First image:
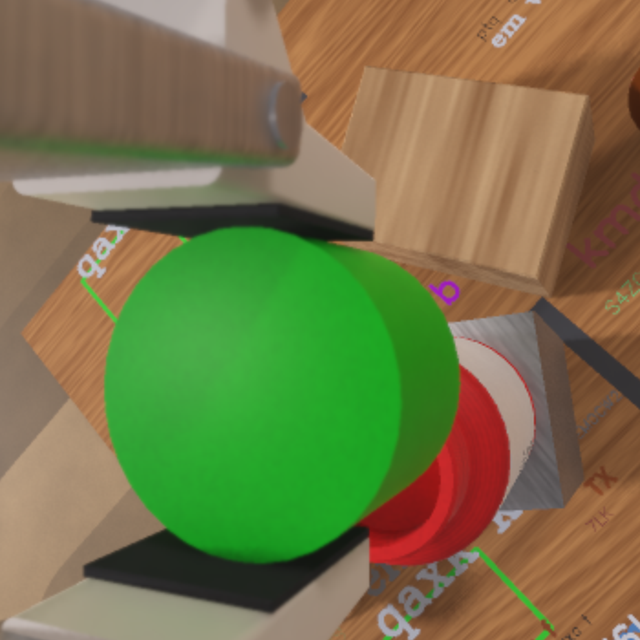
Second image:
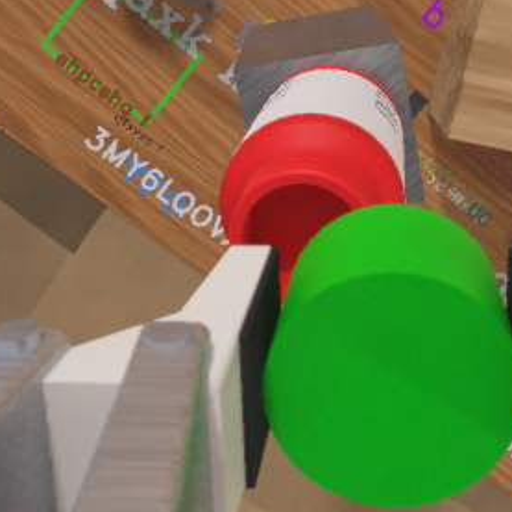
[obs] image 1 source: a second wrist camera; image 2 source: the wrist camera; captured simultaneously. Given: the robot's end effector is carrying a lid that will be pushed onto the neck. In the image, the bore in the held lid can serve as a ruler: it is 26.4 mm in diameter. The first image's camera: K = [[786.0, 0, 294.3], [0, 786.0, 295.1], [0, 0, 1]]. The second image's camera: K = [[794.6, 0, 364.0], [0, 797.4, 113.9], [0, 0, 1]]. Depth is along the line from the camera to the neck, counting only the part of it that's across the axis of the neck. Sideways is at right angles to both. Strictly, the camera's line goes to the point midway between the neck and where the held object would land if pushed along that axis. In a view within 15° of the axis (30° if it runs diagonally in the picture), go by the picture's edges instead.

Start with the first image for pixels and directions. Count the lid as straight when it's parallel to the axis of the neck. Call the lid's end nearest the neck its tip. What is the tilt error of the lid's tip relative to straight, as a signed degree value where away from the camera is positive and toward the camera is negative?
-2°
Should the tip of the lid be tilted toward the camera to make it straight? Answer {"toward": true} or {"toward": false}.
{"toward": false}
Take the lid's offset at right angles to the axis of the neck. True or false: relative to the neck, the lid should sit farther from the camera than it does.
True
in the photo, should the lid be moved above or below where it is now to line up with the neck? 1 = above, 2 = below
2
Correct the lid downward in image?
Yes
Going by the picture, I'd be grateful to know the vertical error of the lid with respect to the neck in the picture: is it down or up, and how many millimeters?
Up, 12.7 mm
